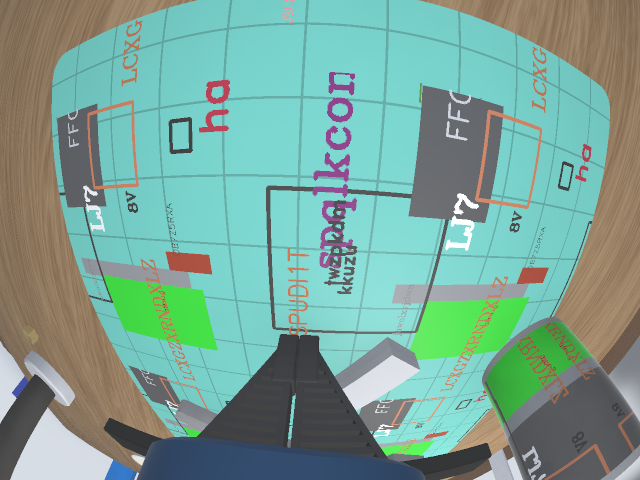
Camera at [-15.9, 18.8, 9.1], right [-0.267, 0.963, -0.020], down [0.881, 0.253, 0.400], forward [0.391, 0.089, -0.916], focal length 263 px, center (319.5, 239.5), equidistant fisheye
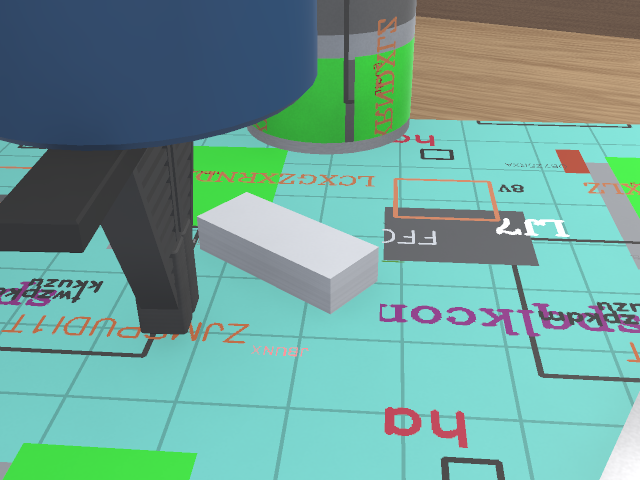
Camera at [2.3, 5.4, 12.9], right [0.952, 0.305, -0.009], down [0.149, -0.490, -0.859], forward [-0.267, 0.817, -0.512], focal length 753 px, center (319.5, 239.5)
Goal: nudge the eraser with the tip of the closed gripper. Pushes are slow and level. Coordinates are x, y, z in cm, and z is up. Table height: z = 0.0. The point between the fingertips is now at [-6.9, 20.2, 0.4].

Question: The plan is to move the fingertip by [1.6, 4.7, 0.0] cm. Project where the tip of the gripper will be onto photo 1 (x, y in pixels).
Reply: [377, 377]

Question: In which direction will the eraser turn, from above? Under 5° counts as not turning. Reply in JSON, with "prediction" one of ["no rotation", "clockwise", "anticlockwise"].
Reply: {"prediction": "clockwise"}
